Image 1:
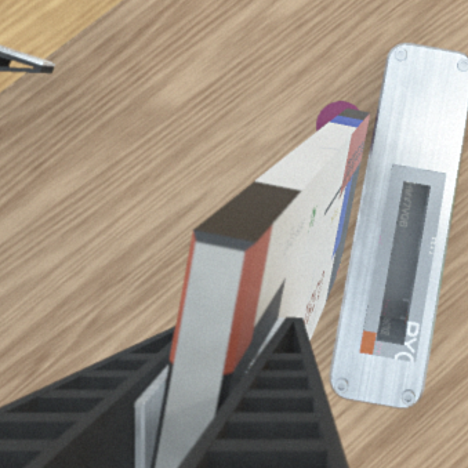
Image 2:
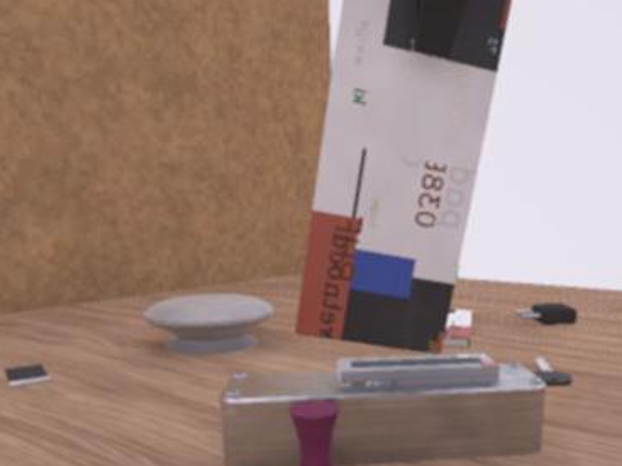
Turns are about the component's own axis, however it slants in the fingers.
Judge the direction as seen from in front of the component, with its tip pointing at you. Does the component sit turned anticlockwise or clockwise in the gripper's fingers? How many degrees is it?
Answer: anticlockwise, 11°
